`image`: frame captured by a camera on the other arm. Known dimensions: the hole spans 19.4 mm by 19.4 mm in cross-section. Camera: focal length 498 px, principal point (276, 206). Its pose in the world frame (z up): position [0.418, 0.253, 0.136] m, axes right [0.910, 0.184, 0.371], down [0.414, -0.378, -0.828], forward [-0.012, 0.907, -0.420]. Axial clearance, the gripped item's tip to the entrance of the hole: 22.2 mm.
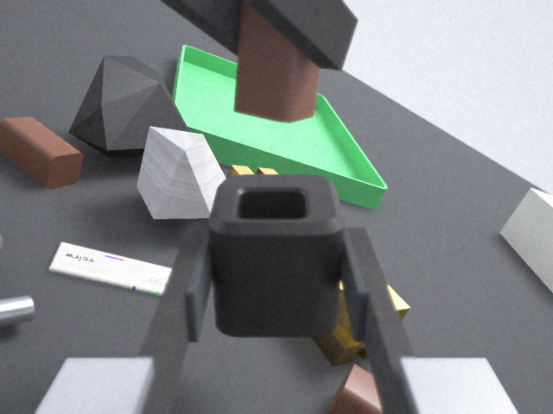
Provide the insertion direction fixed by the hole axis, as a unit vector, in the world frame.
[0.37, 0.06, -0.93]
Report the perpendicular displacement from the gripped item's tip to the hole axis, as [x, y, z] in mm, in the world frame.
[1.9, -12.9, -0.1]
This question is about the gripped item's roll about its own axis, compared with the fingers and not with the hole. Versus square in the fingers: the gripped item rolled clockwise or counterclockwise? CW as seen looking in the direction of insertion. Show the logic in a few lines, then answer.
Across its leading end, its midline runs from (246, 107) to (302, 120)
Square in the fingers, that would run from (249, 107) to (300, 120)
So it's rolled about 8° counterclockwise
Answer: counterclockwise
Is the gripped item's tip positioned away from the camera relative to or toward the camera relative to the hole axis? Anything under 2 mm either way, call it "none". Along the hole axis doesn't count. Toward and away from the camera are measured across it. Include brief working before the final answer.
Leading end at (274, 113), hole at (271, 202)
Gap along the axis ≈ 22.2 mm
Pushed straight in, it lands at (274, 184)
Its miss has a component of 18.2 px away from the camera
Scale that way ≈ 1.4 px/mm
Offset = 18.2 / 1.4 = 13.0 mm
Answer: away
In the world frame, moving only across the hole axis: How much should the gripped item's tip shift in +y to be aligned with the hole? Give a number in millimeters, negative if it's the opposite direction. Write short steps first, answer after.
Move right ≈ -0.7 mm, along [0.91, 0.19, 0.37]
Move away from the camera ≈ -13.0 mm, along [-0.20, 0.98, -0.02]
y: -0.7 × 0.19 + -13.0 × 0.98 = -12.9 mm
Answer: -12.9
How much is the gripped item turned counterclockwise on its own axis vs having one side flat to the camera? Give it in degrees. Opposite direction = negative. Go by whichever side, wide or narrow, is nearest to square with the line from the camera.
-29
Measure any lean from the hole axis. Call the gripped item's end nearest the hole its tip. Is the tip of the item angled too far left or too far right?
Too far left
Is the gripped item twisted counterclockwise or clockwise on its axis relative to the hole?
clockwise
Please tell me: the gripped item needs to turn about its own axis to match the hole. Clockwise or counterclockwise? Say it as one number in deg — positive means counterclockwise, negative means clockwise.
30
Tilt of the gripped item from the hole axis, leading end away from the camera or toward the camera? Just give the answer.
toward
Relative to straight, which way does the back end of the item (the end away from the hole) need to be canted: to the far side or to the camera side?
Camera side
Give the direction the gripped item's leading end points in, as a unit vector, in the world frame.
[0.28, -0.04, -0.96]
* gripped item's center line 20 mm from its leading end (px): (282, 41)
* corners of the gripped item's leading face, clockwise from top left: (228, 111), (263, 104), (317, 116), (287, 124)
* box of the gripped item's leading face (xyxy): [228, 104, 317, 124]
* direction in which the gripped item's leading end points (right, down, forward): [-0.11, 0.93, 0.36]
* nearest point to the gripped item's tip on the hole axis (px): (271, 127)
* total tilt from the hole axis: 8°
